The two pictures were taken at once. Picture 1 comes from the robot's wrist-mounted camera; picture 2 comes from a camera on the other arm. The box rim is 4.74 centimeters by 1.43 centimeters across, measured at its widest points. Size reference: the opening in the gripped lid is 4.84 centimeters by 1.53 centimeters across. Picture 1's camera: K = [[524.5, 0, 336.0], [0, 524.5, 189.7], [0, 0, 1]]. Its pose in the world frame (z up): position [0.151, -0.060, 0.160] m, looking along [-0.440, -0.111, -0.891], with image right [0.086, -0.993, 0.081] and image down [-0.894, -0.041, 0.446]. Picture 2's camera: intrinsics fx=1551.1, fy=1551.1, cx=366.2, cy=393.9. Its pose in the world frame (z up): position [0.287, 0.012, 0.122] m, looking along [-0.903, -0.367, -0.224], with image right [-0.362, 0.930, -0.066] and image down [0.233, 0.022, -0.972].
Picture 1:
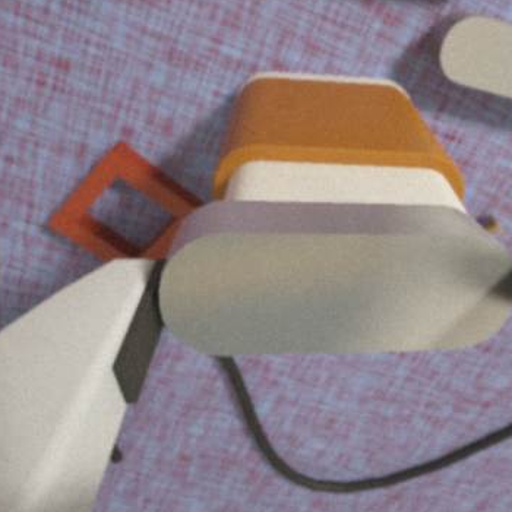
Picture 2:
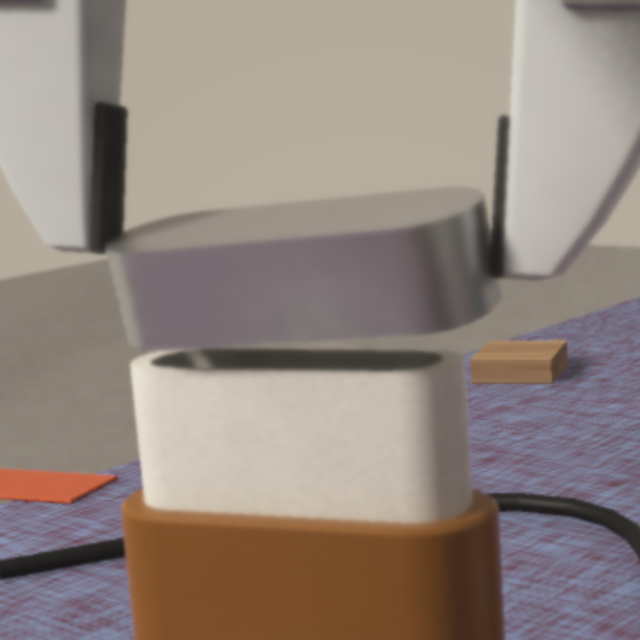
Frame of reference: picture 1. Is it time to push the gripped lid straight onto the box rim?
Not yet. Tilt the gripped lid's rear end 6 degrees left and 8 degrees farther from the camera, pivoting on its leading end. Move the gripped lid 3.1 mm right and 2.5 mm farther from the camera. Then slide it straight on.
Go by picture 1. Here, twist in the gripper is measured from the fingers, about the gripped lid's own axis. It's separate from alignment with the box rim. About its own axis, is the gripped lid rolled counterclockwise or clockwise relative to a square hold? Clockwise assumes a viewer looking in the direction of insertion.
clockwise
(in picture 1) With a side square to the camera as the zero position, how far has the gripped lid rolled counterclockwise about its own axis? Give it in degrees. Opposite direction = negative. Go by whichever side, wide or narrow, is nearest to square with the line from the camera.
-23
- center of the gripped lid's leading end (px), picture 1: [334, 255]
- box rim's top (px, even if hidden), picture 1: [350, 245]
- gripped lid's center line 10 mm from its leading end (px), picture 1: [344, 283]
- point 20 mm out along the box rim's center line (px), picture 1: [365, 320]
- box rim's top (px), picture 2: [293, 359]
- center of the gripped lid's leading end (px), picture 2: [309, 319]
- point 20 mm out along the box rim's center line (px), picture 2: [281, 211]
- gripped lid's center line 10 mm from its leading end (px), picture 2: [294, 247]
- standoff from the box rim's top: 5.8 mm
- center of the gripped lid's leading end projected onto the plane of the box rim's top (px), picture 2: [312, 362]
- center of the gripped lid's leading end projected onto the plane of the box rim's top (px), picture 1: [331, 237]
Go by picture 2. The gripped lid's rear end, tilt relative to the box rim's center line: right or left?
left
